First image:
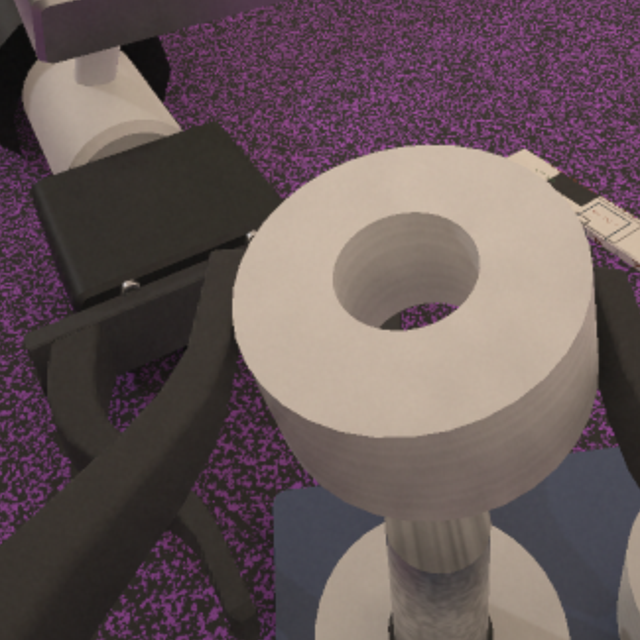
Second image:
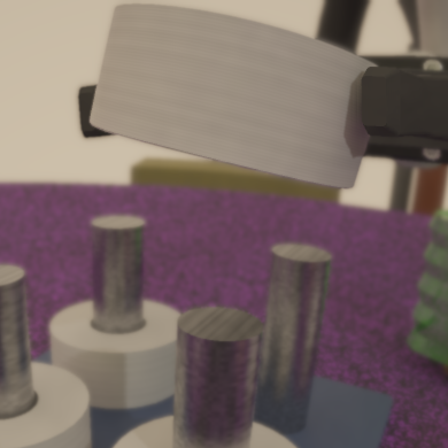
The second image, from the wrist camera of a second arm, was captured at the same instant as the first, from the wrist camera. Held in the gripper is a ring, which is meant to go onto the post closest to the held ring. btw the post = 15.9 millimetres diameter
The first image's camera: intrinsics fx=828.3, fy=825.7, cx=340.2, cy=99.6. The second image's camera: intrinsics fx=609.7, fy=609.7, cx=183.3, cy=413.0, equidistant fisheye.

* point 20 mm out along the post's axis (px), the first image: (434, 436)
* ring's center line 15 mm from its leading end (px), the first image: (410, 287)
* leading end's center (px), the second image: (223, 149)
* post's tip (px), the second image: (220, 322)
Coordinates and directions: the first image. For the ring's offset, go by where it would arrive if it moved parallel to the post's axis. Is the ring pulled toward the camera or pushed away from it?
pushed
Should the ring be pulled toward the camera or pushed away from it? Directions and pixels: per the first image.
pulled
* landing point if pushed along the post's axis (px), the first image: (434, 498)
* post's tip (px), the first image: (437, 520)
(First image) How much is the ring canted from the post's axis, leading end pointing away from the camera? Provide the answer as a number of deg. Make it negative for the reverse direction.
7.1
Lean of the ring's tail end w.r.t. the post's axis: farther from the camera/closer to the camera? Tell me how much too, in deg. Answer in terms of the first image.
closer, 7.1°
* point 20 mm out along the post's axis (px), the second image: (227, 215)
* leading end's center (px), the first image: (429, 357)
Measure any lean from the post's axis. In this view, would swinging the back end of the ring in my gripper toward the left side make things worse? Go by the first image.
Yes
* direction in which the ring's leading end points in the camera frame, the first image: [0.22, 0.76, 0.61]
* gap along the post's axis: 31.8 mm
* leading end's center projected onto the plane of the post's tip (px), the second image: (211, 329)
